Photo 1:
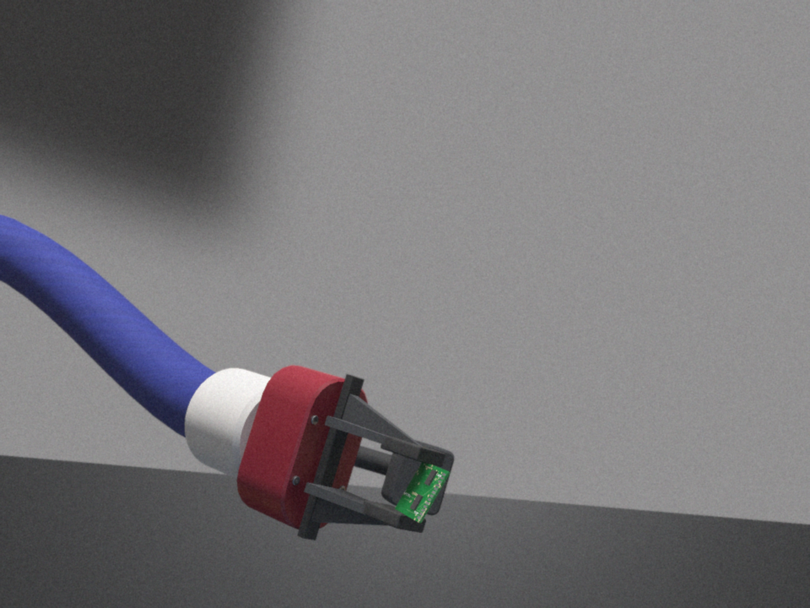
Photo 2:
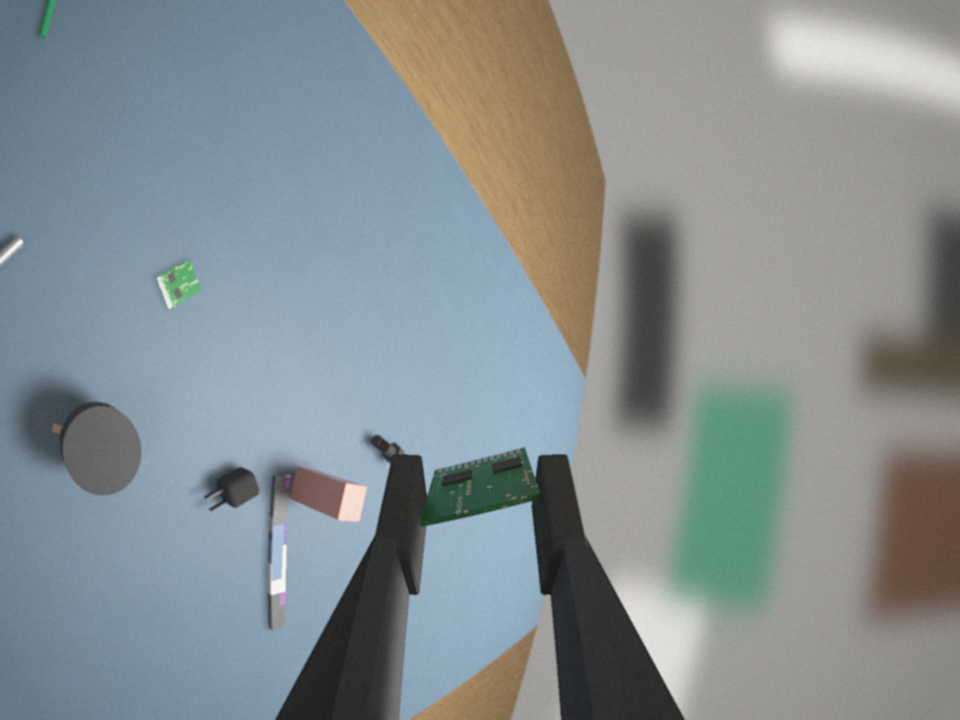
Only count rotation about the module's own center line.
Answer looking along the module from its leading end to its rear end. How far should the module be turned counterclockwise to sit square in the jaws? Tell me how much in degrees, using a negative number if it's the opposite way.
15
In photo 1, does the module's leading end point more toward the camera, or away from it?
toward
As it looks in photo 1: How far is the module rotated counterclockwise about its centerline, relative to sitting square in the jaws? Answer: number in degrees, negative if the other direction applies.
-15
